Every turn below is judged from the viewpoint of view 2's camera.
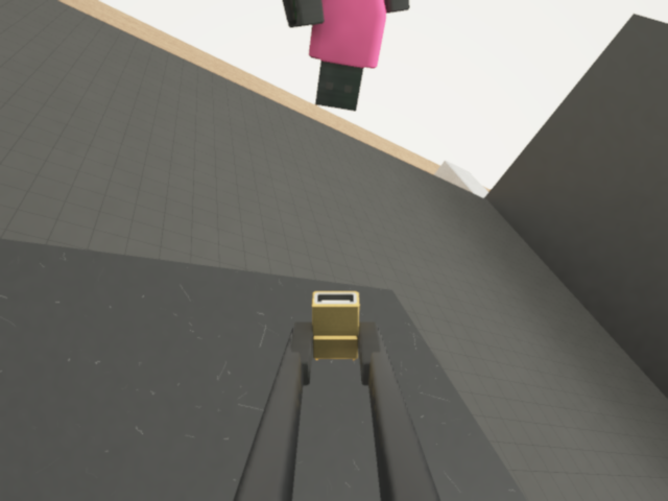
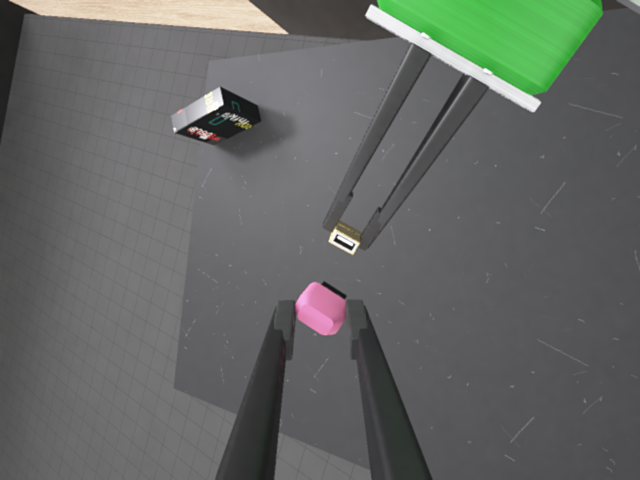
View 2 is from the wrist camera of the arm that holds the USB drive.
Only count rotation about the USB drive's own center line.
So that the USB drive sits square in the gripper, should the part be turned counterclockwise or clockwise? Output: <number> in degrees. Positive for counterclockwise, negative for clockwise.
30
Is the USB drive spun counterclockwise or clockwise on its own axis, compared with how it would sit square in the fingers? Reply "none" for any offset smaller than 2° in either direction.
clockwise
